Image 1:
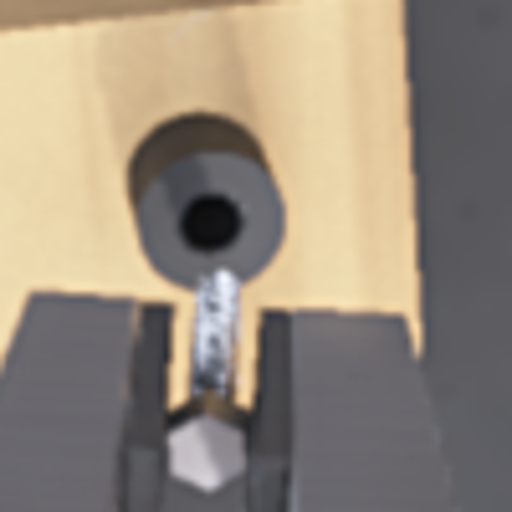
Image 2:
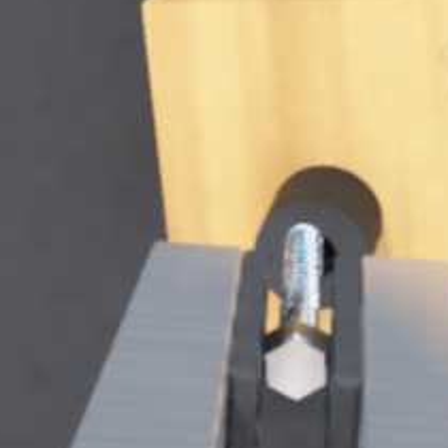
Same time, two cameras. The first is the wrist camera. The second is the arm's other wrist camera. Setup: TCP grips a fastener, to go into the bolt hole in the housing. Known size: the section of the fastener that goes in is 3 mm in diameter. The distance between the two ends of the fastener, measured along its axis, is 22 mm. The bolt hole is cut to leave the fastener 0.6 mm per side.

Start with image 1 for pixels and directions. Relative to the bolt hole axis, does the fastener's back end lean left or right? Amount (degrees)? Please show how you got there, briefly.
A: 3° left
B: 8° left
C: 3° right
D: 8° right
Leading end at (218, 290)
20 mm back along its center line: (208, 437)
If it were straight, that would be at (261, 432)
The difference has a component of 52.4 px left
At about 17.88 px/mm, that's 52.4 / 17.88 = 2.9 mm
Its back end leans asin(2.9 / 20) = 8° that way, so its leading end points right
So: B

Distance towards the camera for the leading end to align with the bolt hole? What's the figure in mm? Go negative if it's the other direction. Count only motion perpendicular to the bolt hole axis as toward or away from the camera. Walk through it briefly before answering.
Image 1: leading end at (218, 290), bolt hole at (212, 224)
Image 2: leading end at (303, 240), bolt hole at (311, 256)
Let g be the gap along the axis, d the offset away from image 1's camera, and s the offset to the right in image 1
s ≈ -0.9 mm
In image 1 it looks 4.2 mm out along the axis: 0.39 g + 0.92 d + 0.01 s = 4.2
In image 2 it looks -1.0 mm out along the axis: 0.46 g - 0.72 d + 0.52 s = -1.0
Solving: g = 3.6 mm, d = 3.0 mm
So: +3.0

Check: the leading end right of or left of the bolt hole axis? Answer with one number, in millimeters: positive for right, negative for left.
-0.9
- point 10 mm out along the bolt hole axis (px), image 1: (231, 285)
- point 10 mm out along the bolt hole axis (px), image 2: (289, 310)
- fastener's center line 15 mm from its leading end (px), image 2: (298, 324)
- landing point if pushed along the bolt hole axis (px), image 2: (311, 222)
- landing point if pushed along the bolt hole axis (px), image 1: (211, 269)
